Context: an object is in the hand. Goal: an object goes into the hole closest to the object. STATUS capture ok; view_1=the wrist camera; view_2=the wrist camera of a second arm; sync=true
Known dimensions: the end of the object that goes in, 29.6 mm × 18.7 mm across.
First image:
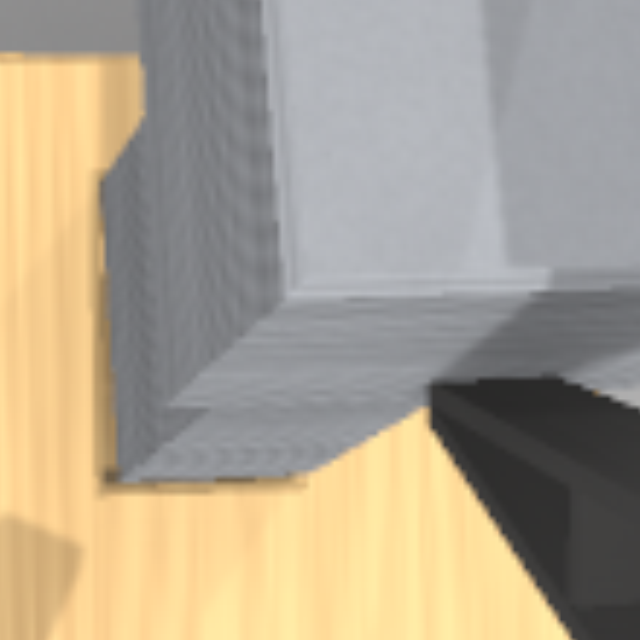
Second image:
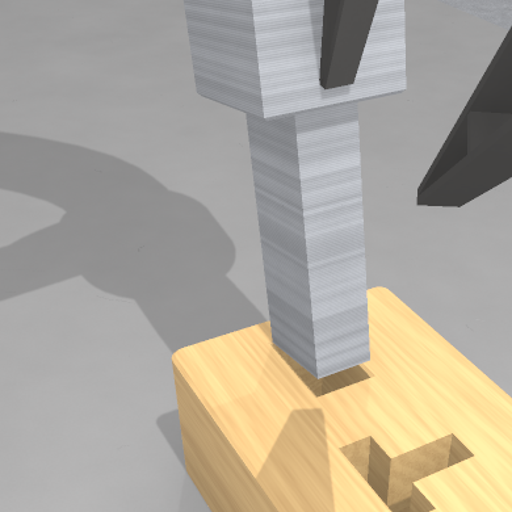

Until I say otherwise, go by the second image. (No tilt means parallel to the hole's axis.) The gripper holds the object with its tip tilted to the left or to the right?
The tip is tilted to the right.

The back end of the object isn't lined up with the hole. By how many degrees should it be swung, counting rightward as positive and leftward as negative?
+5°

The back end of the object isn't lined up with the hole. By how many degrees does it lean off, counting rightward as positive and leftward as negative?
-5°

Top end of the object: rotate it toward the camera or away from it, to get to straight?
Toward

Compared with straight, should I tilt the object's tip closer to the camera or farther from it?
Farther from the camera.
